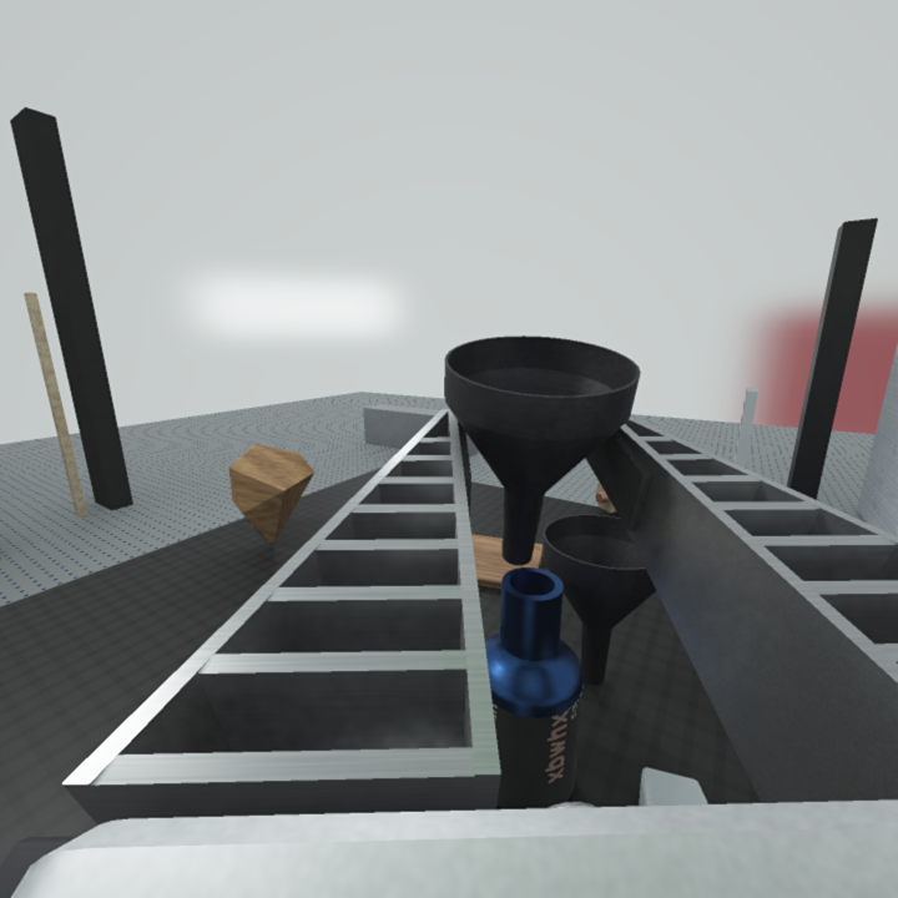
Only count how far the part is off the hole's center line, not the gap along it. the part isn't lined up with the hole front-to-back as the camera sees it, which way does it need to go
forward, toward the camera

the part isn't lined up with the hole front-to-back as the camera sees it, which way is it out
back, away from the camera

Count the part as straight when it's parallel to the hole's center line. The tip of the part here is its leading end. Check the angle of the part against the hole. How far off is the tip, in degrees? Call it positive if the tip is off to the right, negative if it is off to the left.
-4°

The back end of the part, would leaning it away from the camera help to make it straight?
Yes

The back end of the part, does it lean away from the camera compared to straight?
No

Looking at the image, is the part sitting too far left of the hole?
Yes
